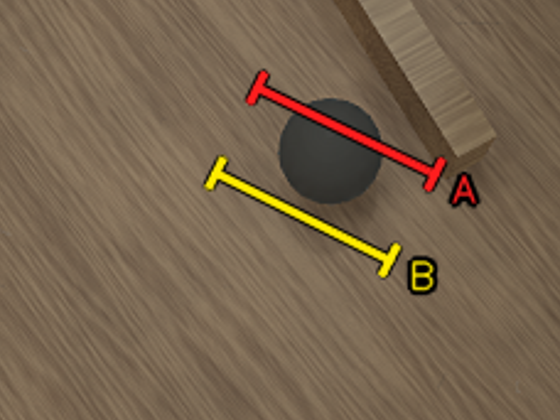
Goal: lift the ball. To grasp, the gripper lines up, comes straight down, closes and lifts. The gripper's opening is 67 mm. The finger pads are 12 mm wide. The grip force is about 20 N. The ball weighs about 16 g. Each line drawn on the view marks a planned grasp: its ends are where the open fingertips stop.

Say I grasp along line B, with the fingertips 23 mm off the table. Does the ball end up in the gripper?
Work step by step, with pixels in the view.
Open fingertips: [215, 173] and [389, 260]
Way in: clear.
Between the pads: nothing. They close 3 mm to the side of it.
Answer: No.
